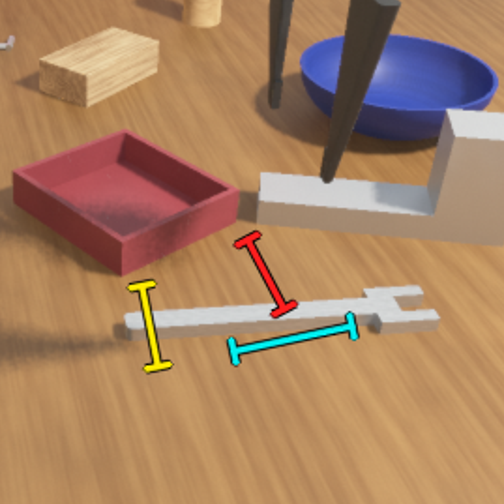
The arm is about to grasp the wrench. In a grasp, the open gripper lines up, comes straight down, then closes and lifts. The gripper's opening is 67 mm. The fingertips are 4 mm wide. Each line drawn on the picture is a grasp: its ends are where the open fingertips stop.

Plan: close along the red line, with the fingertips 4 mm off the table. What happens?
A finger hits the wrench on the way in.
